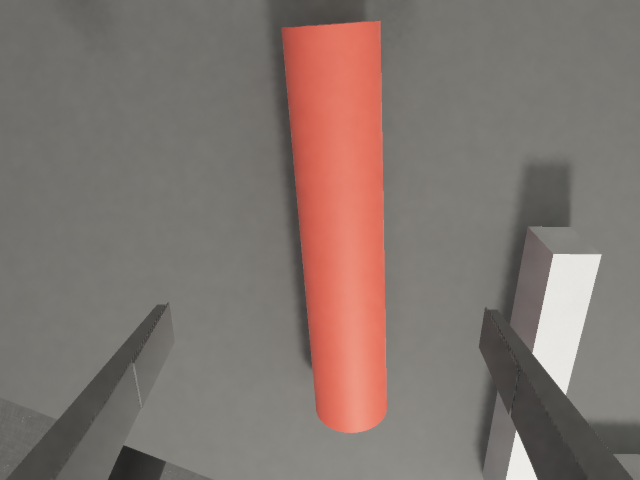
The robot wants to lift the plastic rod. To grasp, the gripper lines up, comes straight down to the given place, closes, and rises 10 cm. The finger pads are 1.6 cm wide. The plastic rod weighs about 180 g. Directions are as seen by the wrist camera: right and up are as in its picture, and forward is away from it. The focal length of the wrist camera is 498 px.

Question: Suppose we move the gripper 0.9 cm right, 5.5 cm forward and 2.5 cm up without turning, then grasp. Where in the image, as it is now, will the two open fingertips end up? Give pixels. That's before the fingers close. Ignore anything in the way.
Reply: (228, 246) and (462, 249)

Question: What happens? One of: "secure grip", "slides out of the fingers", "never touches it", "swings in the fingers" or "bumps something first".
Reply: secure grip
